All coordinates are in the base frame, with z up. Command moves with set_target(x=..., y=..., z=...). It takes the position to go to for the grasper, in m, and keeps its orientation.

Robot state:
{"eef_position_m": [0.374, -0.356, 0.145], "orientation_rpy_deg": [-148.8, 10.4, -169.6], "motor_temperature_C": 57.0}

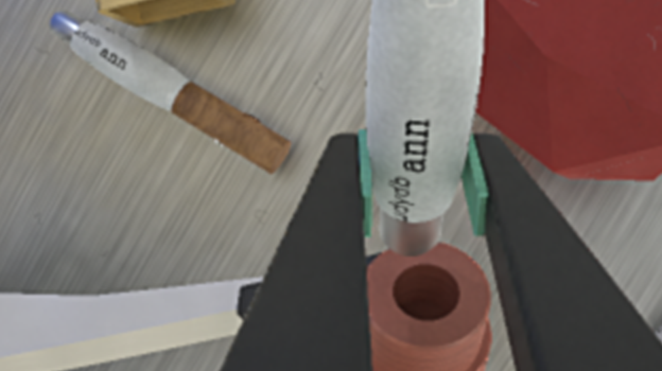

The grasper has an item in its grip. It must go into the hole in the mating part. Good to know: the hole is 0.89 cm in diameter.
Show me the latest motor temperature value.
57.0 C

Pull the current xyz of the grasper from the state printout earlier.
[0.374, -0.356, 0.145]
